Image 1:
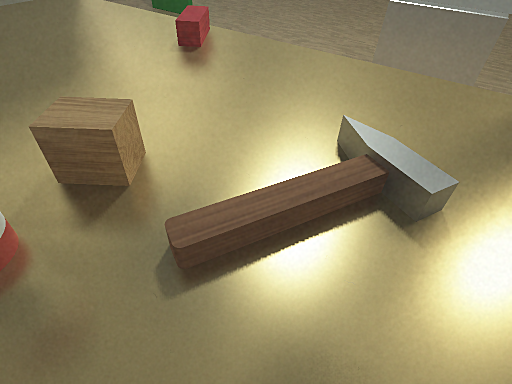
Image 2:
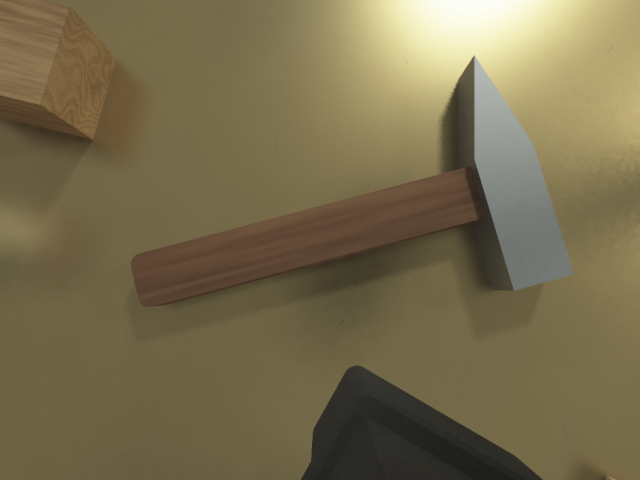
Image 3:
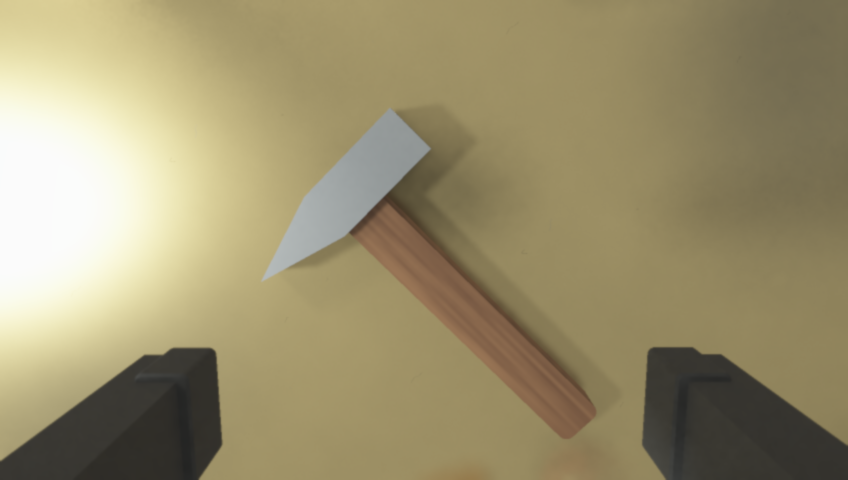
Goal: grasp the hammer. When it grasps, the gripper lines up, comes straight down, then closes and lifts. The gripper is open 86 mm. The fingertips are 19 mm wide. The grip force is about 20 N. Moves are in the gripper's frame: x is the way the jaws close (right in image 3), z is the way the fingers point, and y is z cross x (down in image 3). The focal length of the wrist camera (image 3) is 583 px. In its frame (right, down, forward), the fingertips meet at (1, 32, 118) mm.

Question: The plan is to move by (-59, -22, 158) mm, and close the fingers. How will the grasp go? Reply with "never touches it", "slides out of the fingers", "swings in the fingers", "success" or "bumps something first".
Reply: bumps something first
